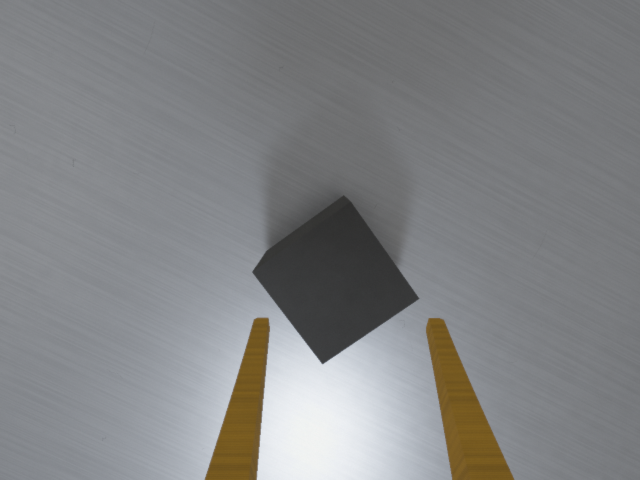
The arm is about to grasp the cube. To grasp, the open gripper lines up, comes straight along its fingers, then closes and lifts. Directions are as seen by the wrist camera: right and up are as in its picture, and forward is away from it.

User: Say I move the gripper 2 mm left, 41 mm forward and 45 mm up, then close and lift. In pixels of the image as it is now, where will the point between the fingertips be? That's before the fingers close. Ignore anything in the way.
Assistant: (338, 199)

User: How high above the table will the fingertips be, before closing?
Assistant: 39 mm

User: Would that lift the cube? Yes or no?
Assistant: No
